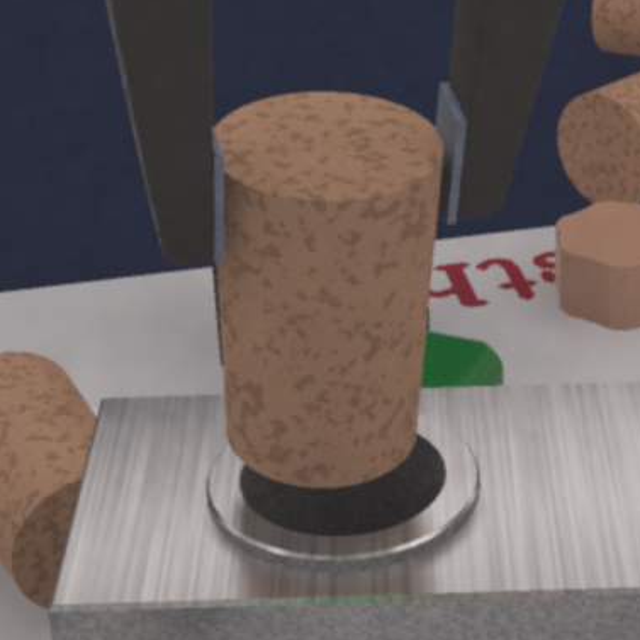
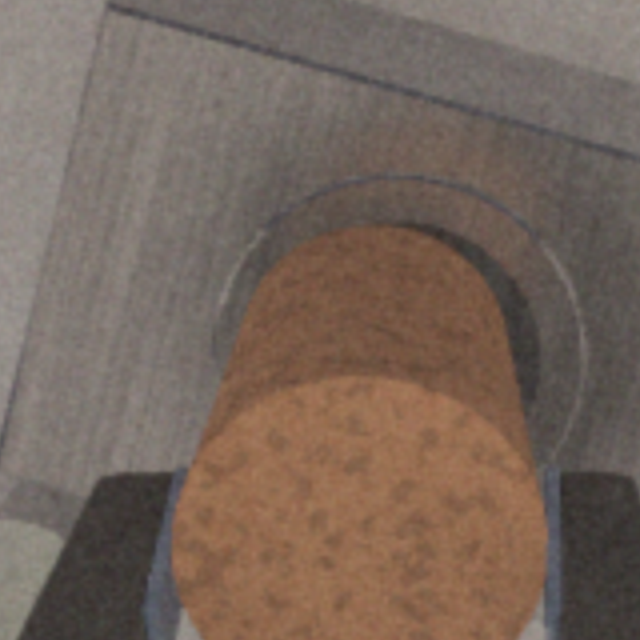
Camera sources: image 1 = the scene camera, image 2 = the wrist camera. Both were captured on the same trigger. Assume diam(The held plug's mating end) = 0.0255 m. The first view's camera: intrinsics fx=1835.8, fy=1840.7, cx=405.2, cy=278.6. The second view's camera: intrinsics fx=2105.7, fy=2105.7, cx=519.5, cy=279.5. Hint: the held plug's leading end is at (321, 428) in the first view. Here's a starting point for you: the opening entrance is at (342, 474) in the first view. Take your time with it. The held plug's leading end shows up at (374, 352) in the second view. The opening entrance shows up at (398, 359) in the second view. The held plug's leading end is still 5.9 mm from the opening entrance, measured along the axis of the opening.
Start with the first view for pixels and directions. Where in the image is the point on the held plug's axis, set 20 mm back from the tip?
(324, 294)

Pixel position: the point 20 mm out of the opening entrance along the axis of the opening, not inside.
(335, 338)

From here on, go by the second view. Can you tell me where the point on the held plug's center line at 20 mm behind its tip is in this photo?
(368, 439)

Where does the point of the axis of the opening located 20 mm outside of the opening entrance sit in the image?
(384, 427)

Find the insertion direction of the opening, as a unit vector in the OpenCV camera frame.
[0.00, -0.25, 0.97]

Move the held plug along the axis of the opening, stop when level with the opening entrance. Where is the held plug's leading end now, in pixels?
(378, 335)

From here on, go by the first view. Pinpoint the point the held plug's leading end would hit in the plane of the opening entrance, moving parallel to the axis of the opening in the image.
(324, 467)

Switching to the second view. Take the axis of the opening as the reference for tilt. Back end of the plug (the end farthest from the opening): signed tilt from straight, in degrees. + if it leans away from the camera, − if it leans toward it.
3.6°

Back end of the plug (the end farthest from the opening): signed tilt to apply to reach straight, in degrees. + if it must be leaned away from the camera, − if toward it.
-3.6°

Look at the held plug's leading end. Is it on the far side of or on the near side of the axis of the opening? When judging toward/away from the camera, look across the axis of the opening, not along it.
Near side

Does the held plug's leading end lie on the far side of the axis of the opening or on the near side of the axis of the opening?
Near side

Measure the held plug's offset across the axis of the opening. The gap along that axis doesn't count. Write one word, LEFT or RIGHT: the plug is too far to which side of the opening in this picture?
LEFT

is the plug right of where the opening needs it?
no

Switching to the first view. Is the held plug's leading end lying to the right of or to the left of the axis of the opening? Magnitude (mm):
Left, 2.3 mm
